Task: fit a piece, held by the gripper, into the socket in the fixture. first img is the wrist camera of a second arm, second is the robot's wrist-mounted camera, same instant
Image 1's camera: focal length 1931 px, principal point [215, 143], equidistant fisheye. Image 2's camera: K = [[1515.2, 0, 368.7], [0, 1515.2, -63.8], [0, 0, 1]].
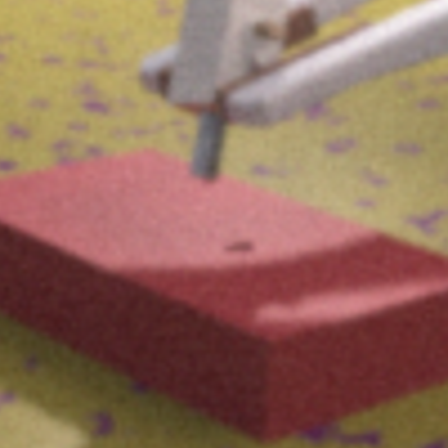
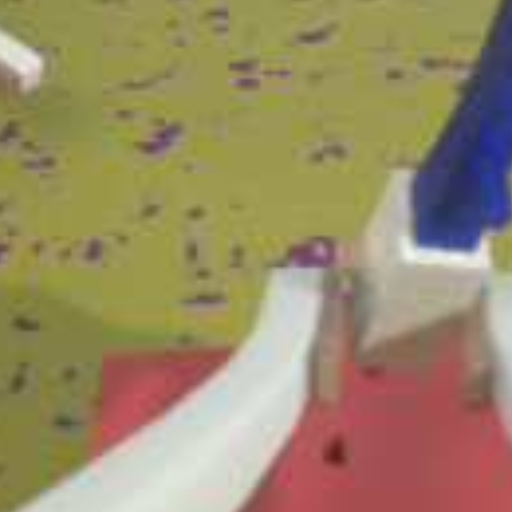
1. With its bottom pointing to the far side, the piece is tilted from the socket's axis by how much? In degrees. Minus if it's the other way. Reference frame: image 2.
23

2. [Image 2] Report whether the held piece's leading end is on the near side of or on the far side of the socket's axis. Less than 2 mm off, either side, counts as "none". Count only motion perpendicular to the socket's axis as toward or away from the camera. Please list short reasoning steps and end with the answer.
Image 2: bottom at [367, 364], socket at [333, 450]
Image 1: bottom at [205, 179], socket at [240, 247]
Let g be the gap along the axis, d the offset away from image 2's camera, and s the offset to the right in image 2
s ≈ 4.0 mm
In image 2 it looks 8.7 mm out along the axis: 0.76 g + 0.65 d - 0.01 s = 8.7
In image 1 it looks 8.6 mm out along the axis: 0.95 g - 0.21 d + 0.24 s = 8.6
Solving: g = 8.8 mm, d = 3.2 mm
Answer: Far side

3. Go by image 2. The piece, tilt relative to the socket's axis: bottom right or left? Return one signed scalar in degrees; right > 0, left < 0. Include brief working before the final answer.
Bottom at [367, 364]
30 mm back along its center line: [447, 206]
If it were straight, that would be at [360, 119]
The difference has a component of 80.4 px right
At about 10.24 px/mm, that's 80.4 / 10.24 = 7.9 mm
Its top leans asin(7.9 / 30) = 15° that way, so its bottom points left
Answer: -15

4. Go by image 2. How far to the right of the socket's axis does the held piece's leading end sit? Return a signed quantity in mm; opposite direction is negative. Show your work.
Bottom at [367, 364], socket at [333, 450]
Gap along the axis ≈ 8.7 mm
Pushed straight in, it lands at [369, 429]
Its miss has a component of 36.4 px right
Scale that way ≈ 9.16 px/mm
Offset = 36.4 / 9.16 = 4.0 mm
Answer: 4.0
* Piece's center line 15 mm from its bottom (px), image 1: [225, 68]
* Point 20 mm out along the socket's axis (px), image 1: [248, 99]
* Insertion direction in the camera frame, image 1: [-0.05, 0.96, 0.27]
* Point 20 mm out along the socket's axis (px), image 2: [327, 295]
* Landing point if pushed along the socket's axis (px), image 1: [202, 243]
